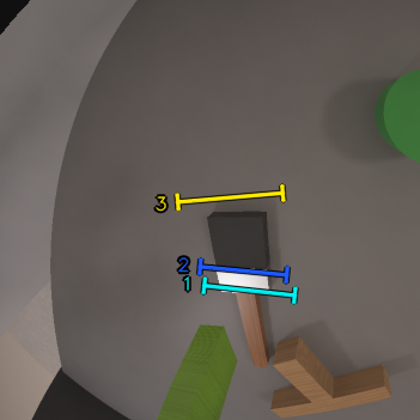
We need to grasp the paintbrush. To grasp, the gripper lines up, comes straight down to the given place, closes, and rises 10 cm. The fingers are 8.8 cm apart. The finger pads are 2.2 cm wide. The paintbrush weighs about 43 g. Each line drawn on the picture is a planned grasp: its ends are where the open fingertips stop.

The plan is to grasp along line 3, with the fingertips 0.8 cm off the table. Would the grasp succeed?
No.
